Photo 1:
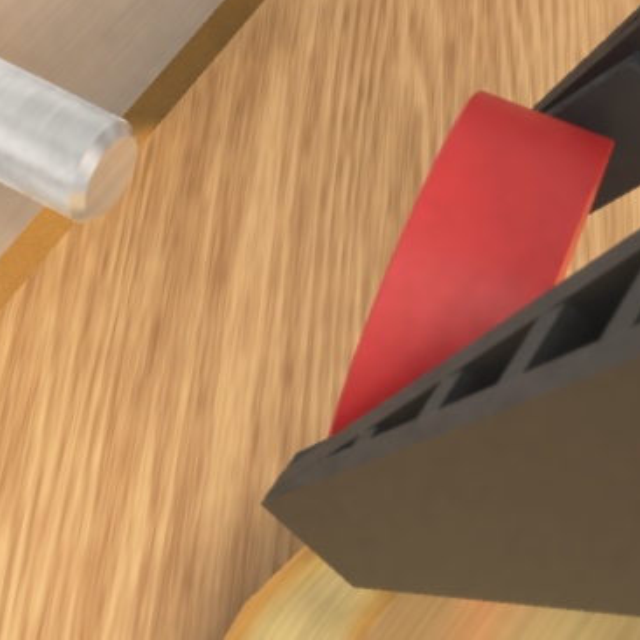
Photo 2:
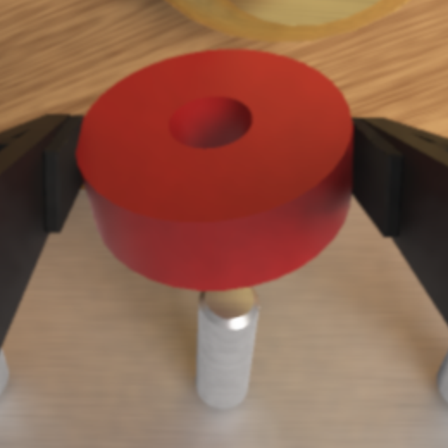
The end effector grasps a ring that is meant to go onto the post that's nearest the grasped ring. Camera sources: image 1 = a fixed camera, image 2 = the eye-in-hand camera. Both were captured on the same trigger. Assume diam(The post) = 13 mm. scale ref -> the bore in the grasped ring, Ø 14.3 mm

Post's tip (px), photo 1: [111, 176]
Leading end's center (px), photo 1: [402, 290]
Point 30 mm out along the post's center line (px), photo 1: [336, 292]
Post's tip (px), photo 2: [229, 297]
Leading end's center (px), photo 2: [219, 186]
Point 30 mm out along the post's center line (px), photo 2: [237, 206]
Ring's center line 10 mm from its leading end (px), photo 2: [213, 144]
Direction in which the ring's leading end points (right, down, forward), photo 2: [0.14, 0.83, 0.53]
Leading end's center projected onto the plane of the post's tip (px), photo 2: [212, 300]
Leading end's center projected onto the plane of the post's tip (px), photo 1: [129, 152]
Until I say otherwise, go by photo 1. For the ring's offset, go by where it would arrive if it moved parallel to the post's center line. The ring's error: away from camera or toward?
Away from the camera.
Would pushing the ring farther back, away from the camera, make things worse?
Yes
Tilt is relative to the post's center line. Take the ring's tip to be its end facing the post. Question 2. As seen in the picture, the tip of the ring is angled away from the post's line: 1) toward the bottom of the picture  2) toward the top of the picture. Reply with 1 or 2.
1
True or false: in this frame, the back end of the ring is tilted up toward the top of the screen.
True
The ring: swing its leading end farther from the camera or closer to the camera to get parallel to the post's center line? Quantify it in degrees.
9° farther
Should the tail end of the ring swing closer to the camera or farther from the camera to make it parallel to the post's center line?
Closer
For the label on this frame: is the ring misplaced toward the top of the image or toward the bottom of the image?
Top
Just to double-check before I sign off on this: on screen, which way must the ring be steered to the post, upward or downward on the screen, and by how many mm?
Downward, 3.5 mm
